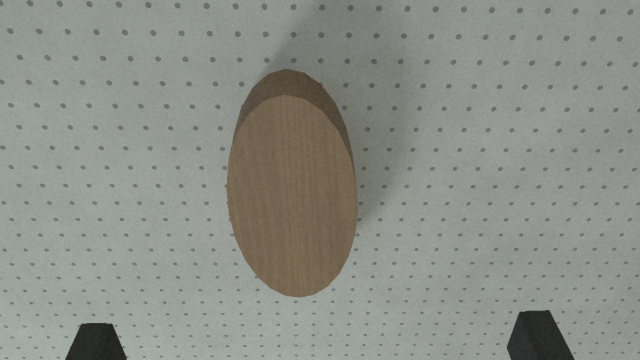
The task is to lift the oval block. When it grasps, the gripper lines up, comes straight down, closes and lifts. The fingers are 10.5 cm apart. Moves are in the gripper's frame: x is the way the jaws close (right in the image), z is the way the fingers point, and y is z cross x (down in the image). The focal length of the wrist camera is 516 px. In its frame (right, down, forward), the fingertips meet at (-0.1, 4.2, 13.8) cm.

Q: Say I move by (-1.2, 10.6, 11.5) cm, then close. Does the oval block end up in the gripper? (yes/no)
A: no
